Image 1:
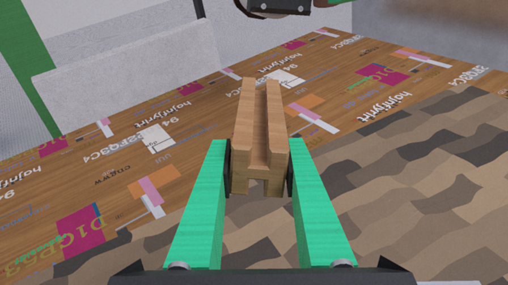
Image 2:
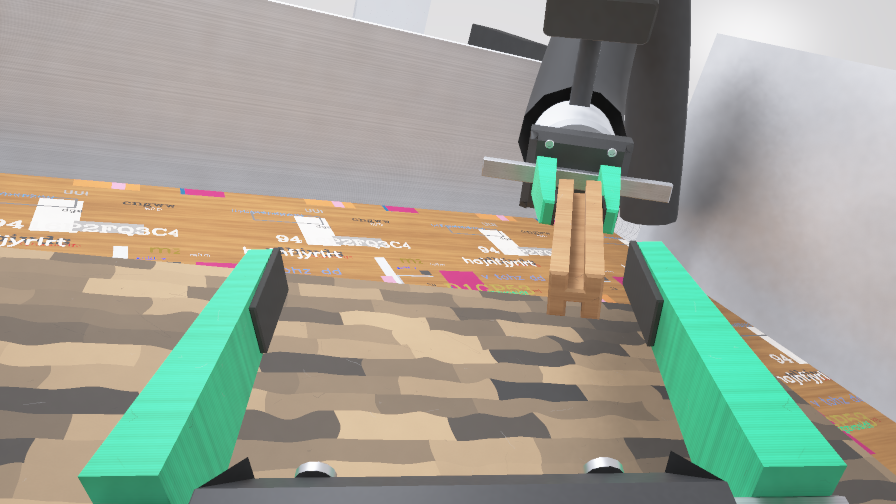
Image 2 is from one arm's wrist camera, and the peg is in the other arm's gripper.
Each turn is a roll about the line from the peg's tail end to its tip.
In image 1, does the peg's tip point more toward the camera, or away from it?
away
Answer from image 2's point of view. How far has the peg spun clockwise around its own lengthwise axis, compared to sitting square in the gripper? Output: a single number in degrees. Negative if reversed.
-6
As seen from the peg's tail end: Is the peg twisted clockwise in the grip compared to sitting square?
yes
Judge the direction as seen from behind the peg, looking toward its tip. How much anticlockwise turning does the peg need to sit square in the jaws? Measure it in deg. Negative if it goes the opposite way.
6
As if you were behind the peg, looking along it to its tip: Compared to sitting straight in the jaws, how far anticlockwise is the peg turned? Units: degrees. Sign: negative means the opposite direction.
-6
